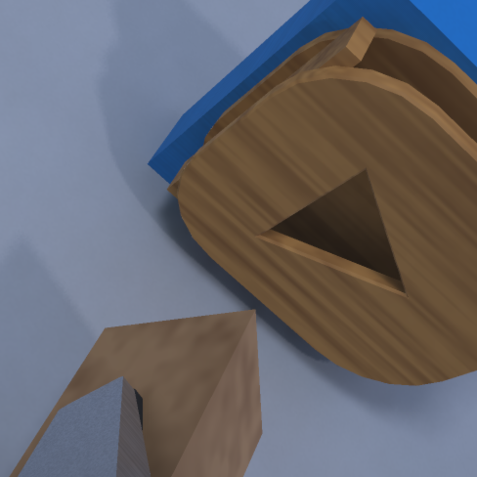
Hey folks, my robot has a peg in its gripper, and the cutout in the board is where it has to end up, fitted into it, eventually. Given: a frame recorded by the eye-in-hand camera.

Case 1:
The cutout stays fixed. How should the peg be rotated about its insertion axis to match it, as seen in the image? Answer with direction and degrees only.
counterclockwise 18 degrees
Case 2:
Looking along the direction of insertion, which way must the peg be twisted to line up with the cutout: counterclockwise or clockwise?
counterclockwise
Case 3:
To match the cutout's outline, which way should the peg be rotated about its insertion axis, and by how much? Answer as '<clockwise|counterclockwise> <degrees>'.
counterclockwise 18
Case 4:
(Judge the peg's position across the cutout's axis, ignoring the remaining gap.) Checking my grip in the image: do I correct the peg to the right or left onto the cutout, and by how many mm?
Right, 9.7 mm
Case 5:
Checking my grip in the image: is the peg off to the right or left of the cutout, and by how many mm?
Left, 9.7 mm
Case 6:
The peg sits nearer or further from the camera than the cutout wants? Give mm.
Nearer, 10.7 mm.
